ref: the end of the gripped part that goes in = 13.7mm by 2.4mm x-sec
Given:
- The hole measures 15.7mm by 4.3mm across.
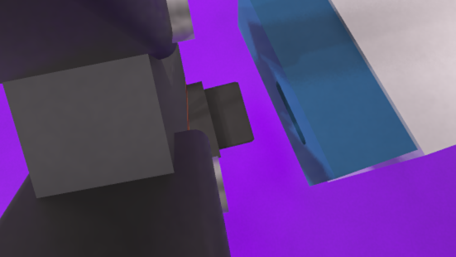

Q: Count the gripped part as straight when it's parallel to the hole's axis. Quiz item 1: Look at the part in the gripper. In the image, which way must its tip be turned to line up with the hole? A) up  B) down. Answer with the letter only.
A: A
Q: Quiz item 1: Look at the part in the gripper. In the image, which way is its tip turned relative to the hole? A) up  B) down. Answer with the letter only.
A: B
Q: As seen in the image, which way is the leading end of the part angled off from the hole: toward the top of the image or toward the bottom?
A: bottom
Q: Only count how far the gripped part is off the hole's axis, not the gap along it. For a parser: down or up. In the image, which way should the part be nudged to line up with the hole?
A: down
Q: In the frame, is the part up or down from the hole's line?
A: It's up from the line in the frame.
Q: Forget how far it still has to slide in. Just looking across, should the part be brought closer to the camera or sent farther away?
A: farther away
